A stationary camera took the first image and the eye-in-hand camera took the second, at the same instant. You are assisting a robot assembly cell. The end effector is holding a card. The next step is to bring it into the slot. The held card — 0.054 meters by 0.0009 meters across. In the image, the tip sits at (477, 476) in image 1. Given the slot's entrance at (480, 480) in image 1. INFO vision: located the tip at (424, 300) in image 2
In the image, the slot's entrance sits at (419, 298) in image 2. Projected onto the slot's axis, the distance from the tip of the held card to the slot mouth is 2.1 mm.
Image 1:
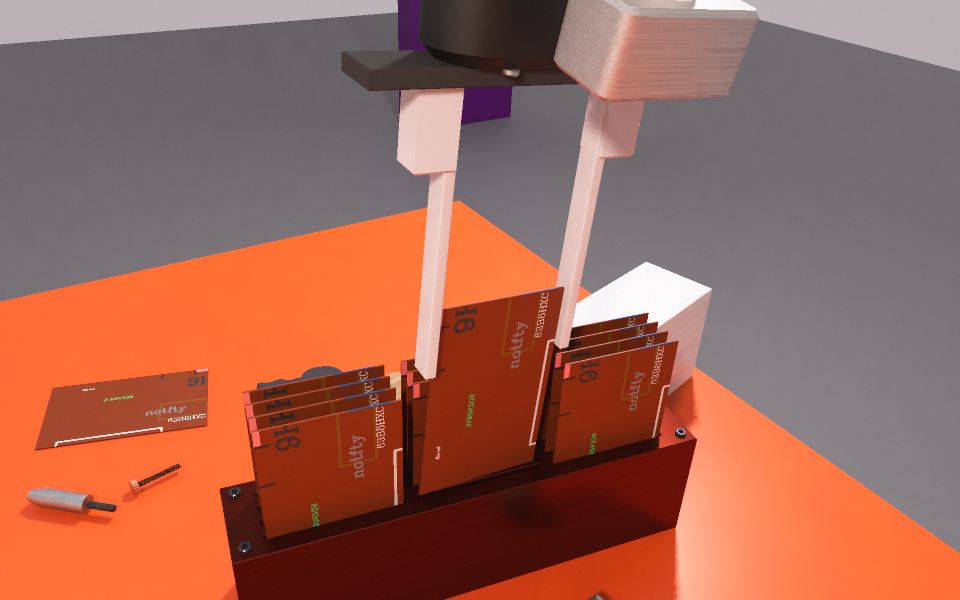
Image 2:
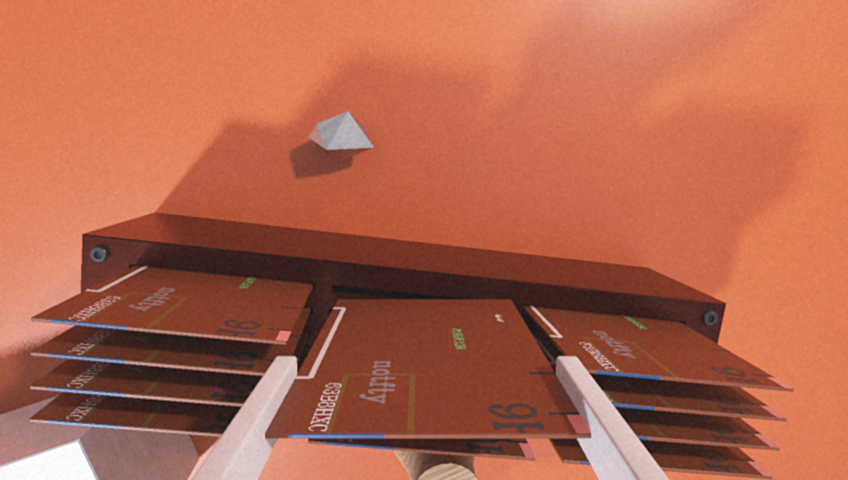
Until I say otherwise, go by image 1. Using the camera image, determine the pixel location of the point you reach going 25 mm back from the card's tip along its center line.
(484, 429)
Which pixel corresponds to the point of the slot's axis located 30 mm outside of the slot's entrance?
(483, 424)
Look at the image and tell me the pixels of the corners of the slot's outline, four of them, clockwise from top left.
(417, 494), (538, 463), (540, 466), (419, 498)
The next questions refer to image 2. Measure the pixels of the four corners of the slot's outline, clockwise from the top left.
(333, 285), (504, 303), (503, 310), (332, 292)
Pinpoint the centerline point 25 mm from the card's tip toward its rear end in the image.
(425, 325)
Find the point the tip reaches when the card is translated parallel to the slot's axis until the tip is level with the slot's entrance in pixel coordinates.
(424, 299)
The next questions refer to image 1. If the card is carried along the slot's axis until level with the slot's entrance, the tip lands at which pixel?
(477, 480)
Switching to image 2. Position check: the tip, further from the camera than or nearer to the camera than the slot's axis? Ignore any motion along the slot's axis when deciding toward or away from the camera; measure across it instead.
further
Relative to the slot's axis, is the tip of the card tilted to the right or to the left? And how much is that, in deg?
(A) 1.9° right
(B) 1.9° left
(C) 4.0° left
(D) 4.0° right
D
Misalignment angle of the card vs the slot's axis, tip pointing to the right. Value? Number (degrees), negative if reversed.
4.0
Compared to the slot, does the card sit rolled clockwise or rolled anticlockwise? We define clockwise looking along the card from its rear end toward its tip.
anticlockwise
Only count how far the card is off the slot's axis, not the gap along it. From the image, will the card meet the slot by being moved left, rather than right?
Yes
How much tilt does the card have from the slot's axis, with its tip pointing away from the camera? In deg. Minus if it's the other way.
1.5
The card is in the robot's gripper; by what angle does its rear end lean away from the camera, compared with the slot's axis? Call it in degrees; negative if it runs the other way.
-1.5
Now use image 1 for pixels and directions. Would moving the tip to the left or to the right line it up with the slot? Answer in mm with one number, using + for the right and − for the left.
1
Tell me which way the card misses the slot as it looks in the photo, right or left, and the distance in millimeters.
Left, 1 millimeter
